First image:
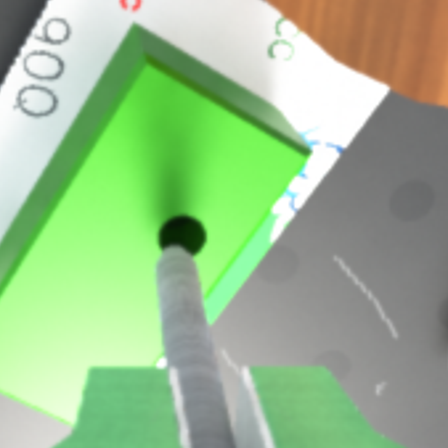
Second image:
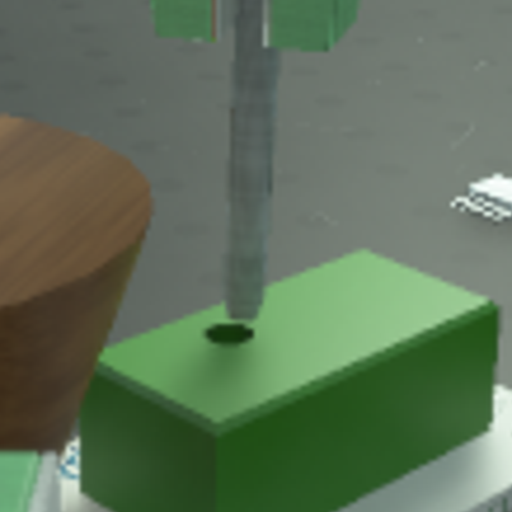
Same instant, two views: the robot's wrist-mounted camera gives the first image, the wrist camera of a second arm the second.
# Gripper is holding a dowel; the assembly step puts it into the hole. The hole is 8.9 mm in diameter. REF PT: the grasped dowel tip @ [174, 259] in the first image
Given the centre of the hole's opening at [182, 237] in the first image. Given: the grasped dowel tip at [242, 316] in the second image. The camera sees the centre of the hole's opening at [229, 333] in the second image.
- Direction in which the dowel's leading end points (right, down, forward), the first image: [0.04, -0.43, 0.90]
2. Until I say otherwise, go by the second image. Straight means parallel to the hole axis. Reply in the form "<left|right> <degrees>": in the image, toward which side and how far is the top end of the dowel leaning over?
right 2
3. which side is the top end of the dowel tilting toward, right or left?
right
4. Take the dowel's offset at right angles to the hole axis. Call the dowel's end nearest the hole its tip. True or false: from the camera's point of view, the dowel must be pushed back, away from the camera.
False
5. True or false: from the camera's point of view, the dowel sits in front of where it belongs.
False
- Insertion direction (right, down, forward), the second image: [-0.03, 0.92, 0.38]
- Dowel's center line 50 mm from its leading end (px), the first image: [201, 429]
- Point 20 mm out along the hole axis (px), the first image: [196, 290]
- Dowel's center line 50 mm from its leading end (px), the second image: [257, 44]
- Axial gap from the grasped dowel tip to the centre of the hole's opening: 2.1 mm
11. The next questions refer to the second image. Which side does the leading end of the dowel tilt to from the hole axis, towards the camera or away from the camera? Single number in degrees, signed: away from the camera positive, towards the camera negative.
+1
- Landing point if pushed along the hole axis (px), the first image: [173, 253]
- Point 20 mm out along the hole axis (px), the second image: [230, 228]
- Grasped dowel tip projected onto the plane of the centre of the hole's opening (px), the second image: [242, 327]
